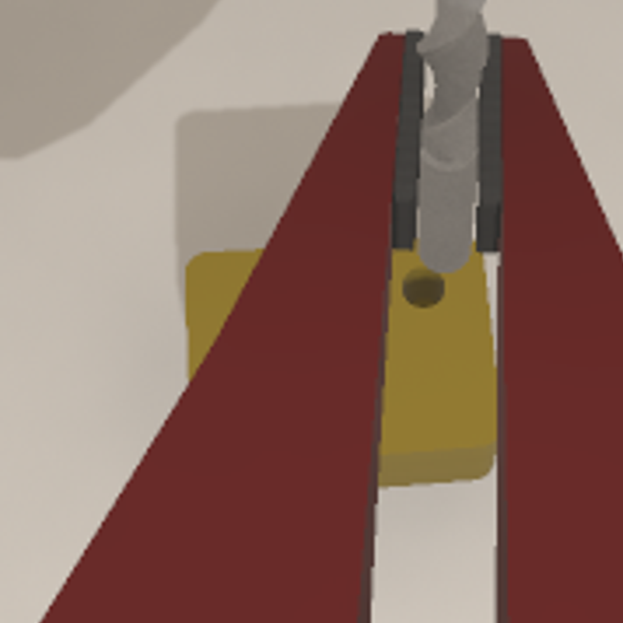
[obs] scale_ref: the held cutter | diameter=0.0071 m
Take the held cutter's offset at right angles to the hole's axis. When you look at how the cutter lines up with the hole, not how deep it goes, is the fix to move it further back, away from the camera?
Yes
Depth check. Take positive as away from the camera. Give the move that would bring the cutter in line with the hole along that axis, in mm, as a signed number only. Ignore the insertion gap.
+21.8
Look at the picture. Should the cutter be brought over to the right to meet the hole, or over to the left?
left
